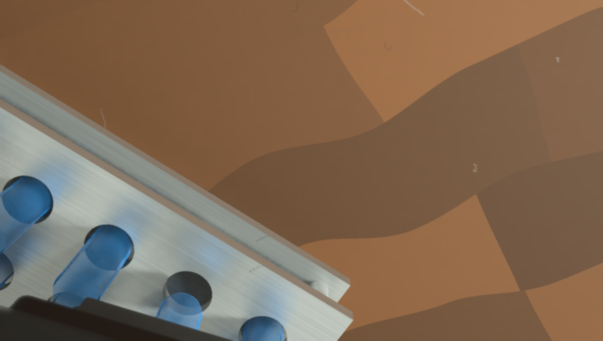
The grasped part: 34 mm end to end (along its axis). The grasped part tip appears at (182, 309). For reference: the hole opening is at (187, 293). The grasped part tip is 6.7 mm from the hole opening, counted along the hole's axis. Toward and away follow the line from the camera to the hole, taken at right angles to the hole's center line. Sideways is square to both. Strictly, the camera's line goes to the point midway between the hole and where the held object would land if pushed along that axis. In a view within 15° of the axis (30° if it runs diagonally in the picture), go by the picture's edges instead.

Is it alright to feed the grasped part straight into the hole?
Yes. It's lined up and straight, so slide it straight in.
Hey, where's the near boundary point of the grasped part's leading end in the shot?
(188, 294)
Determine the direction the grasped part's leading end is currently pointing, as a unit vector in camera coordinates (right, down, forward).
[0.03, -0.31, 0.95]
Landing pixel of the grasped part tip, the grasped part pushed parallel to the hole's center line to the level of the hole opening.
(188, 293)
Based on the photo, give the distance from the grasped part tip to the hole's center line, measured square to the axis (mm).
0
